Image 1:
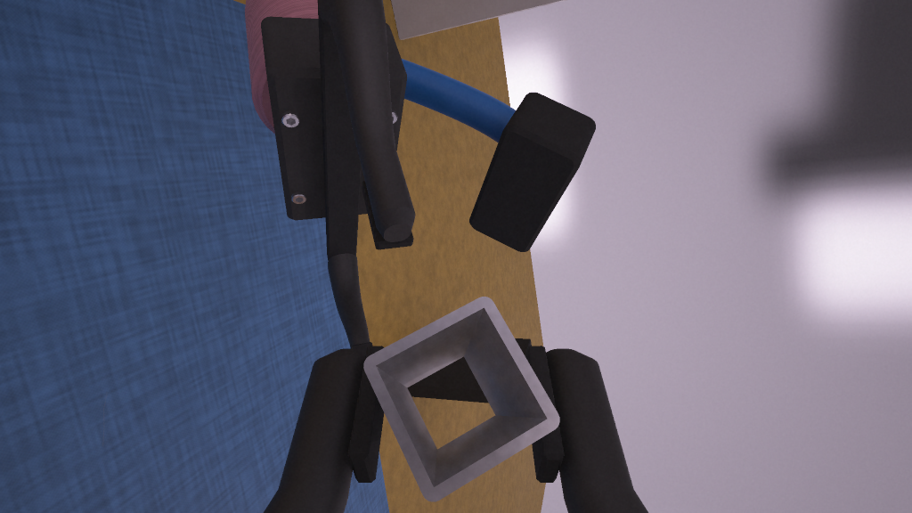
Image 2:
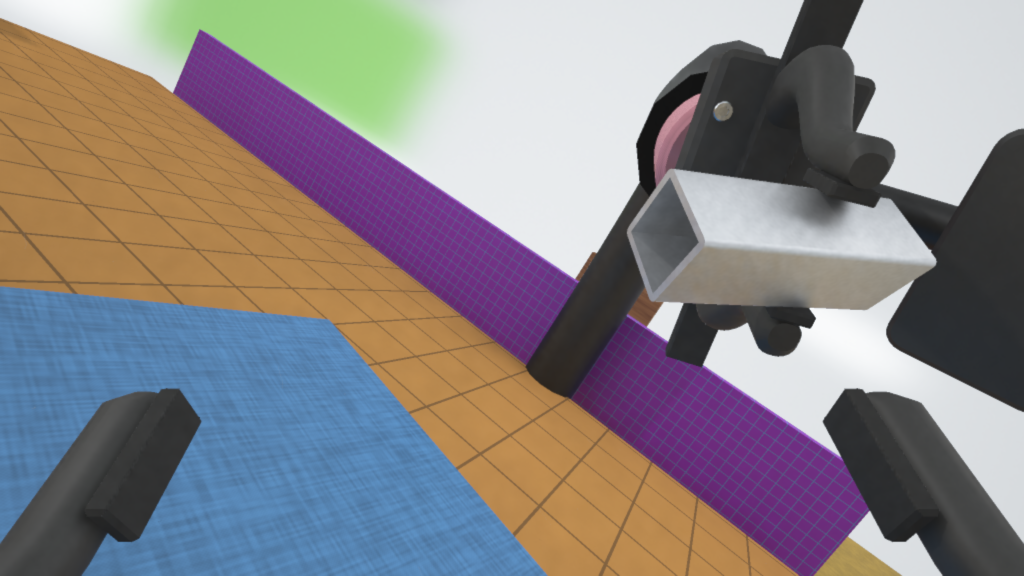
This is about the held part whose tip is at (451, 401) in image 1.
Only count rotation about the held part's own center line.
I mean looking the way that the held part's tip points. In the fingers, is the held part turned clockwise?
no

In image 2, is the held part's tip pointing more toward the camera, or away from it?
toward

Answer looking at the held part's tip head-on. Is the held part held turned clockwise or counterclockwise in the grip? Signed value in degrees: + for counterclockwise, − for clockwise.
-28.6
